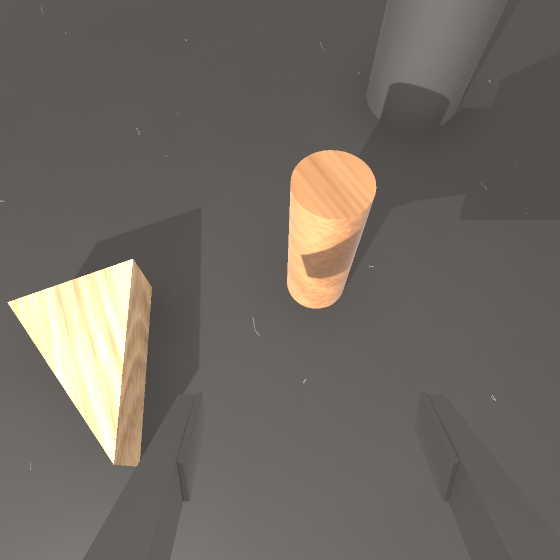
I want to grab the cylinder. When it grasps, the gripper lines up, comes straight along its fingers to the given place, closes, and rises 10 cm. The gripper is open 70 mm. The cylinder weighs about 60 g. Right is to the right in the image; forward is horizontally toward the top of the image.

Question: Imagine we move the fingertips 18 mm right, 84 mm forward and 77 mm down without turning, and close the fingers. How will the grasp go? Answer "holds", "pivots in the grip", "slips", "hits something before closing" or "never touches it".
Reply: holds

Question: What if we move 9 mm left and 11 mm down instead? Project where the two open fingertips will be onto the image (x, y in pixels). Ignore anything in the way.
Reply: [183, 414] and [381, 414]

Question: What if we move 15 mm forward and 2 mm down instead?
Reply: [208, 367] and [408, 367]
